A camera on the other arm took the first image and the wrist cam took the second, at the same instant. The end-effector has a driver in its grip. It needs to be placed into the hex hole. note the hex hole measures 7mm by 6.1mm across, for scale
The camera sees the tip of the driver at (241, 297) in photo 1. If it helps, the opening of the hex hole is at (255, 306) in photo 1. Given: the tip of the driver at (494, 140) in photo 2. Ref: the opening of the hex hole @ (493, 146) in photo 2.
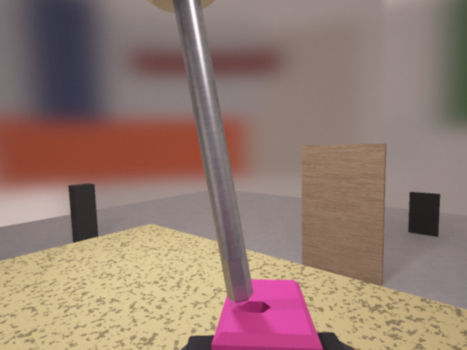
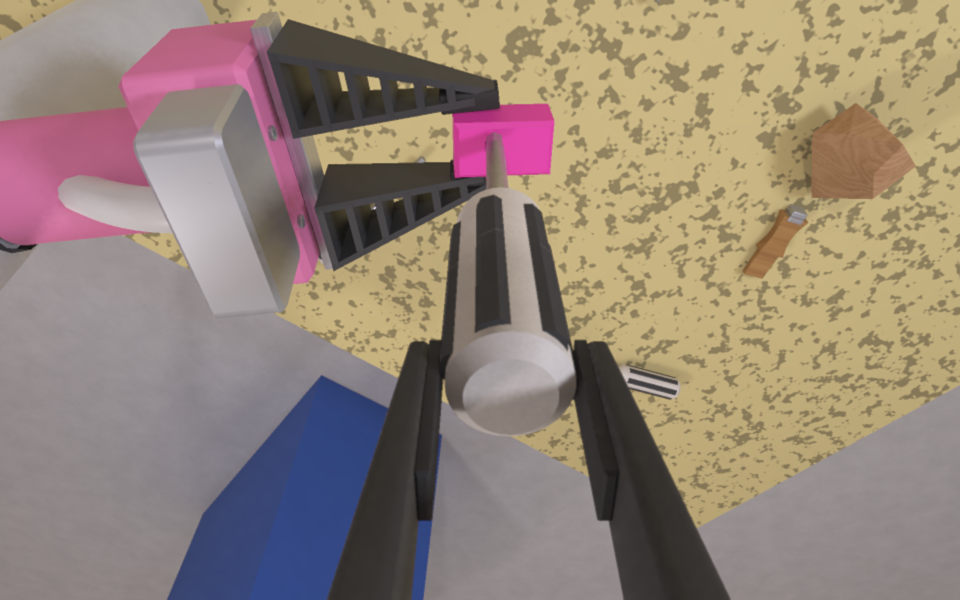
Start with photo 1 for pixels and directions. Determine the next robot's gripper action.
Tilt the driver's rear end 9 degrees to the right and 4 degrees away from the viewer, pivoting on its tip. Twist it 9 degrees clockwise, as seen from its rear end. Shift the driver 3.3 mm to the right. Then slide it straight in.
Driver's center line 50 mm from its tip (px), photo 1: (201, 81)
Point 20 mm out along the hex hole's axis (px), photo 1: (254, 219)
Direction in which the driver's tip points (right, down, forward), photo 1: [0.18, 0.98, 0.04]
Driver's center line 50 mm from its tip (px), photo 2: (497, 195)
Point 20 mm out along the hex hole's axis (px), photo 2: (499, 175)
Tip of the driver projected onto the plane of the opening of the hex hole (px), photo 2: (493, 137)
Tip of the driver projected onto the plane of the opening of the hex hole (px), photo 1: (241, 306)
